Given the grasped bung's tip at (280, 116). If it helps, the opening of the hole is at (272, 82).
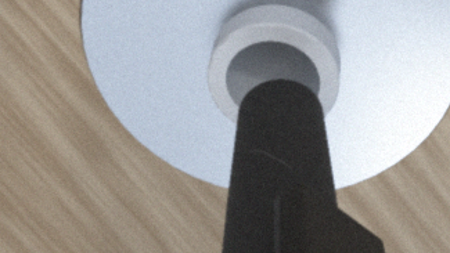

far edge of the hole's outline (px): (267, 120)
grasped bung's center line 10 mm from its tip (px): (281, 154)
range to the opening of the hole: 16.0 cm
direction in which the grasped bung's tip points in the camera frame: [0.00, -0.34, 0.94]
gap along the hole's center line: 10.2 mm
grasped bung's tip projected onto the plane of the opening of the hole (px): (285, 79)
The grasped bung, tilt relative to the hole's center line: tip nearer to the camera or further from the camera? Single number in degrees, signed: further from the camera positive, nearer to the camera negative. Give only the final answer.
4
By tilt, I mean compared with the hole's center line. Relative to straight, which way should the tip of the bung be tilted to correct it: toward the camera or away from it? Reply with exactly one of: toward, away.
toward
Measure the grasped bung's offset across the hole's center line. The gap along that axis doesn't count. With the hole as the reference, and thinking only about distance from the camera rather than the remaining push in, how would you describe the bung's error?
Closer to the camera than the target
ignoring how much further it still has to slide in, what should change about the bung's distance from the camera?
make it farther
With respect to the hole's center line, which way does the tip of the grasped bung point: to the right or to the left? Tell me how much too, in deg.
5° left
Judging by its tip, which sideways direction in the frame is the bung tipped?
Left
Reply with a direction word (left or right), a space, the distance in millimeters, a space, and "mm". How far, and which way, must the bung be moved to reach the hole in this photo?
left 2.1 mm
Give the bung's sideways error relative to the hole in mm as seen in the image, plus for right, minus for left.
+2.1 mm
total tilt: 6°
